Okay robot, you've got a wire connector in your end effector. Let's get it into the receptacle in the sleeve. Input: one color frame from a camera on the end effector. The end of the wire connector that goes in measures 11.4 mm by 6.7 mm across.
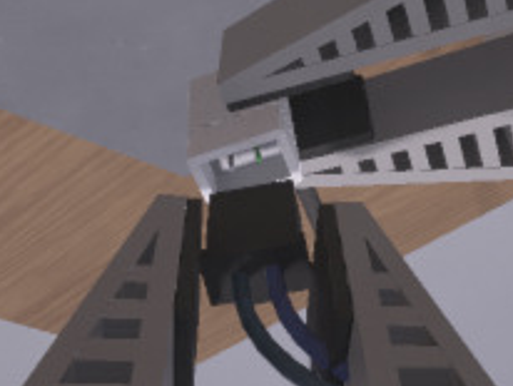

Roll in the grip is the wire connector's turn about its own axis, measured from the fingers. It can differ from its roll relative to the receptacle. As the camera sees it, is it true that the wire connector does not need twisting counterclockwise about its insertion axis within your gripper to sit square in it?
Yes
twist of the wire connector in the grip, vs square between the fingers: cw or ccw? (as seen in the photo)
ccw
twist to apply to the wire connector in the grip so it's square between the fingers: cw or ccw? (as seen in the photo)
cw
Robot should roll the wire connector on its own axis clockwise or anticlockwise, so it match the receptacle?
anticlockwise
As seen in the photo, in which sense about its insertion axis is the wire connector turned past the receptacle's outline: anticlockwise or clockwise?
clockwise
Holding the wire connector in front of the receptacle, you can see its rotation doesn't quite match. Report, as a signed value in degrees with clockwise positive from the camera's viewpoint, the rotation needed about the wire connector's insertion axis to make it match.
-8 degrees
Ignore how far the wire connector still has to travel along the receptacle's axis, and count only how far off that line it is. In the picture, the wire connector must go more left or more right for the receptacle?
More left
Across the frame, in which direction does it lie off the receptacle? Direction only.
right
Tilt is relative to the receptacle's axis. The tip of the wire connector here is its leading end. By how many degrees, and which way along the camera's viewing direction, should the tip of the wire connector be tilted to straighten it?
4° toward the camera
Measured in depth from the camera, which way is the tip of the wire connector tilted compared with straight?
Away from the camera
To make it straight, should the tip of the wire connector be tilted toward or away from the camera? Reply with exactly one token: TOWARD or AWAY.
TOWARD
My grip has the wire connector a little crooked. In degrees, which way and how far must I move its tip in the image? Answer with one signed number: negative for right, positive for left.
3°
